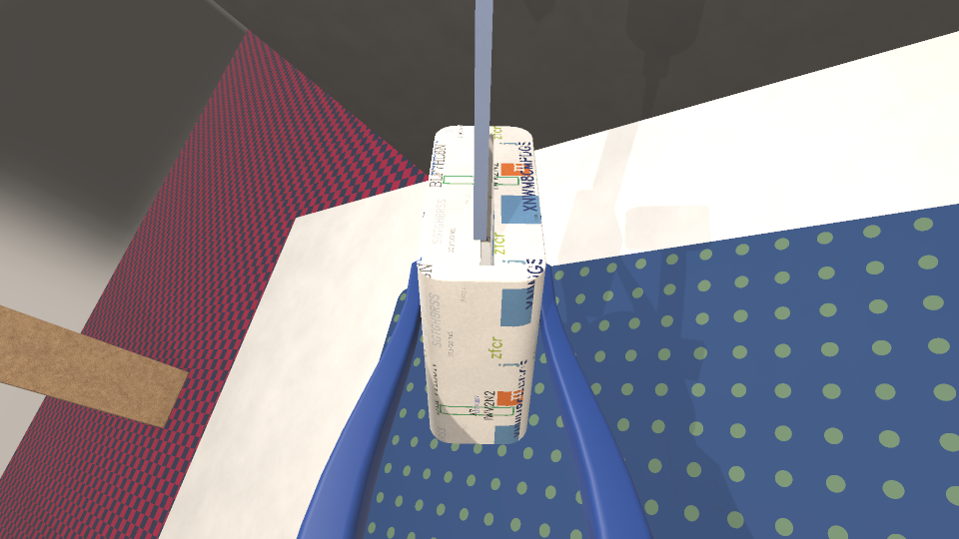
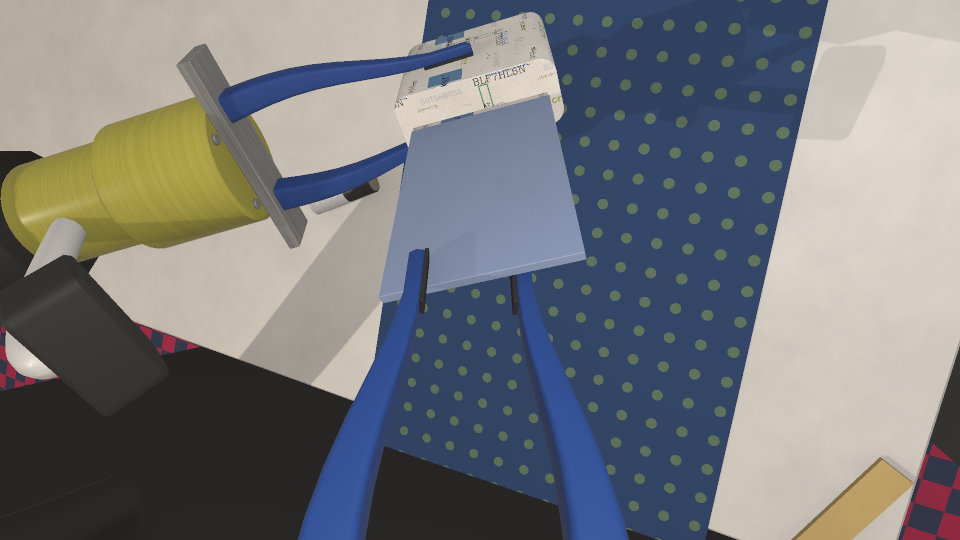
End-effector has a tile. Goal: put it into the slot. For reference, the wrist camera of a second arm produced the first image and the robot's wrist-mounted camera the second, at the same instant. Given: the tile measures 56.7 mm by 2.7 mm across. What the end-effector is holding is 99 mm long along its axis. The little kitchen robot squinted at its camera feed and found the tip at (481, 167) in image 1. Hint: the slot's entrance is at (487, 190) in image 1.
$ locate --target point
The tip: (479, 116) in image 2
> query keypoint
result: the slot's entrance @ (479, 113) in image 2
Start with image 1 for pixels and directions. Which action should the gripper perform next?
Move the tile 1.7 mm to the right and 0.5 mm nearer to the camera. Then push it straight in.
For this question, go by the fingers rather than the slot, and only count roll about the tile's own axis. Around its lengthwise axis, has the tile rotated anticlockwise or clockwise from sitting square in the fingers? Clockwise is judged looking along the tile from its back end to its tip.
Anticlockwise
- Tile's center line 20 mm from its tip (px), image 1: (483, 89)
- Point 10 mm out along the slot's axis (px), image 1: (488, 155)
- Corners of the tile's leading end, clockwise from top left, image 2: (411, 131), (549, 94), (550, 100), (414, 137)
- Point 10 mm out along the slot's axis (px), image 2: (479, 124)
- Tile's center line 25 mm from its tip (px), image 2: (480, 146)
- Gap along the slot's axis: 6.3 mm
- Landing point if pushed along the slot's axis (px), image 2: (479, 109)
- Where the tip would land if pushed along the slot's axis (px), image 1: (481, 188)
